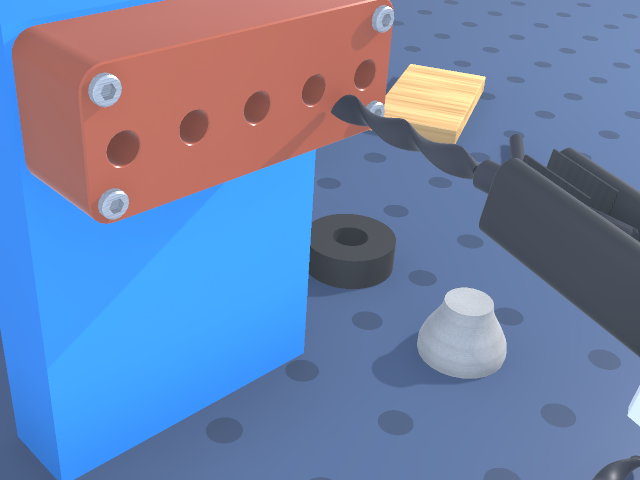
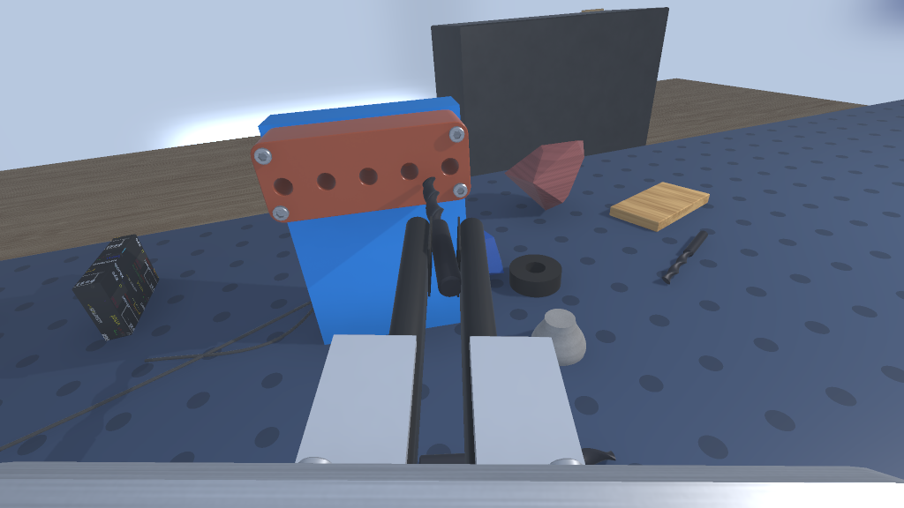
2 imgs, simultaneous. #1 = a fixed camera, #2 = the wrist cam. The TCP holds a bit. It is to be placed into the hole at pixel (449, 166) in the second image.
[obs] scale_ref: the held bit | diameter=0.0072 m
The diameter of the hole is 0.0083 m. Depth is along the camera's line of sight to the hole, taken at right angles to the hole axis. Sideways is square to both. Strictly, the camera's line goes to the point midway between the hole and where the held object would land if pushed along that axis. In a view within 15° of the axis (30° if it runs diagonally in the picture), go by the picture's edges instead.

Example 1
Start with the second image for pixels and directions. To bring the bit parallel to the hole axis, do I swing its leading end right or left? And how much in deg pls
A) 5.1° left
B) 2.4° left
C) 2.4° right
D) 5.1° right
B
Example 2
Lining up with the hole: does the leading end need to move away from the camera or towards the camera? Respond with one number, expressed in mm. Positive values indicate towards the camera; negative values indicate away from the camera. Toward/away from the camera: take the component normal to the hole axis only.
2
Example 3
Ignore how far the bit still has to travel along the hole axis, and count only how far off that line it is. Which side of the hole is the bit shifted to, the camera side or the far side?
The far side, 2 mm.
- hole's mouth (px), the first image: x=365, y=75
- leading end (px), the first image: x=340, y=104
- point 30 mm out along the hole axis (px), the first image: x=452, y=110
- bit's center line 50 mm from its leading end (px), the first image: x=487, y=176
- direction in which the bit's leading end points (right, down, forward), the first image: [-0.66, -0.42, 0.62]
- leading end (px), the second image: x=428, y=181
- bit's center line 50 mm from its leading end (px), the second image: x=438, y=229
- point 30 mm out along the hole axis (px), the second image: x=461, y=189
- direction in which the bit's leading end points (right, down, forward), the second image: [-0.12, -0.50, 0.86]
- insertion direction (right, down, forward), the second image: [-0.16, -0.49, 0.86]
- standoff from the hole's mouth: 2 mm
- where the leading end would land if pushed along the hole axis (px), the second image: x=428, y=180
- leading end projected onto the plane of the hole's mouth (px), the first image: x=336, y=102
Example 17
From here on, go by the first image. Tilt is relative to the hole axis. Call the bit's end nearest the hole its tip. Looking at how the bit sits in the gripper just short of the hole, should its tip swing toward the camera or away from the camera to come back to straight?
Its tip should swing 2.1° toward the camera.
